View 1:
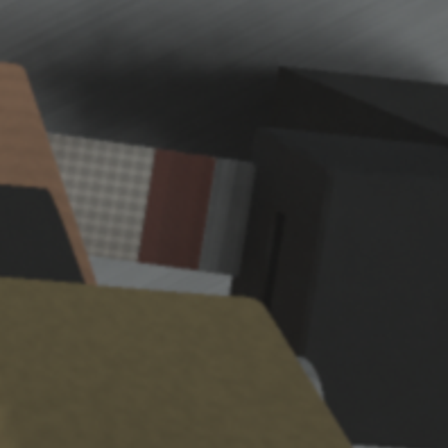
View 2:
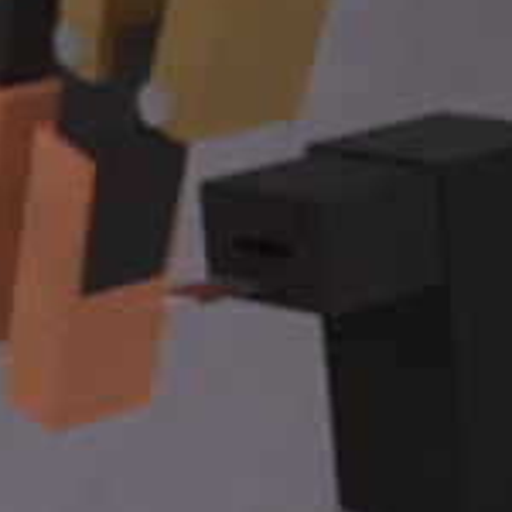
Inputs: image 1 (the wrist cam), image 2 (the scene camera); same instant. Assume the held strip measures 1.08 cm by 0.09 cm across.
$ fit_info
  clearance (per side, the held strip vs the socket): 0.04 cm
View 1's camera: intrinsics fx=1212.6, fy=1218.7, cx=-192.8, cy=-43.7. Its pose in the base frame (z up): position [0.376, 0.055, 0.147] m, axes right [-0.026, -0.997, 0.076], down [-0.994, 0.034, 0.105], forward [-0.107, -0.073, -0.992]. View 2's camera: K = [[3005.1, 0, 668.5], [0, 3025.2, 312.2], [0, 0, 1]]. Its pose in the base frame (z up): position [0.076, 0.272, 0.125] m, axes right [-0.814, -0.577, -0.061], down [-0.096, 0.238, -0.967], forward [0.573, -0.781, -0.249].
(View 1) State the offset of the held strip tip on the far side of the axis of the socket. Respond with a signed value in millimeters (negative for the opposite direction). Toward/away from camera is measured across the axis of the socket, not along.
3.3

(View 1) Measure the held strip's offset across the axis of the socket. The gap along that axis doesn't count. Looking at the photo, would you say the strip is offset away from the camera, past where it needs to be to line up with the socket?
Yes

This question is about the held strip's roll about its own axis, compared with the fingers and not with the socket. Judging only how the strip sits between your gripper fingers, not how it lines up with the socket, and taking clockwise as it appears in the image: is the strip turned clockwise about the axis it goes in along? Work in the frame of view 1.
No

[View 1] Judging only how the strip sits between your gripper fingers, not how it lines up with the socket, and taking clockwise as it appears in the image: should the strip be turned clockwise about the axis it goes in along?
Yes

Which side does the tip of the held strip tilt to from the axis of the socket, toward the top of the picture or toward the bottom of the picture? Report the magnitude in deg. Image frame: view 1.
2° down

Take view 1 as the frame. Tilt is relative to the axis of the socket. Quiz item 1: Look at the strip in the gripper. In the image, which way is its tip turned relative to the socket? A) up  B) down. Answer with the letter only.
B

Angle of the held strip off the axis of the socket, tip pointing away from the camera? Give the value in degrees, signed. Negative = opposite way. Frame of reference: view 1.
1

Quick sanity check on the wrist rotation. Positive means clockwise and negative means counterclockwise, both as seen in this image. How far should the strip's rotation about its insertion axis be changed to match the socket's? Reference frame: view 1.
5°
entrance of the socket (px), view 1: (269, 275)
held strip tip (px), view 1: (245, 219)
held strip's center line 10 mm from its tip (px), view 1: (144, 205)
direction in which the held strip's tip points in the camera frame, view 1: [0.98, 0.15, 0.09]
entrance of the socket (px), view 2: (262, 248)
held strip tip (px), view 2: (242, 281)
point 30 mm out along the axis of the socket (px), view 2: (64, 301)
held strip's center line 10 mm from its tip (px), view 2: (176, 298)
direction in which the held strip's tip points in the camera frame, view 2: [0.72, -0.22, 0.66]
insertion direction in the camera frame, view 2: [0.69, -0.22, 0.69]
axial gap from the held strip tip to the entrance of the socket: 0.8 mm
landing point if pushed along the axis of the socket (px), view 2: (247, 280)
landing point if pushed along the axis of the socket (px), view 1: (253, 220)

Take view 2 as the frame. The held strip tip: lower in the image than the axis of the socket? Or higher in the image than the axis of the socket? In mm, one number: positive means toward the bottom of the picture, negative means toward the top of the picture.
3.4

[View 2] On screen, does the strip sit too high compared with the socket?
No
